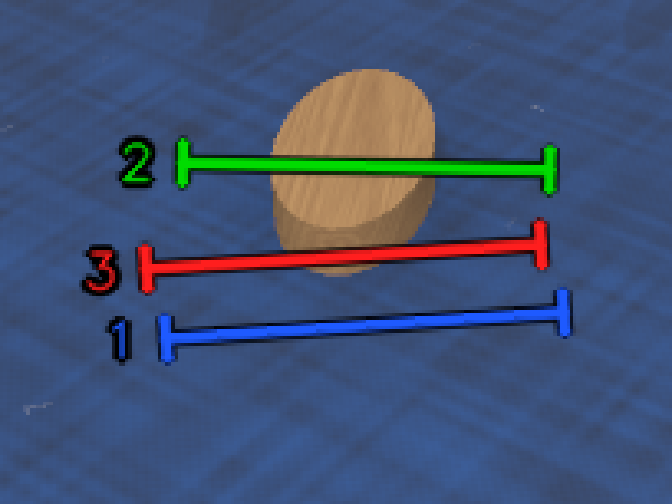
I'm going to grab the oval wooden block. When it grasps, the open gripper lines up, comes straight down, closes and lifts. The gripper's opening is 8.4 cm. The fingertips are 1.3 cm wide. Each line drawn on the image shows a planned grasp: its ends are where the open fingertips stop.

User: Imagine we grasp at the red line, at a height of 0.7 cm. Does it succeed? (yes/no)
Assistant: no
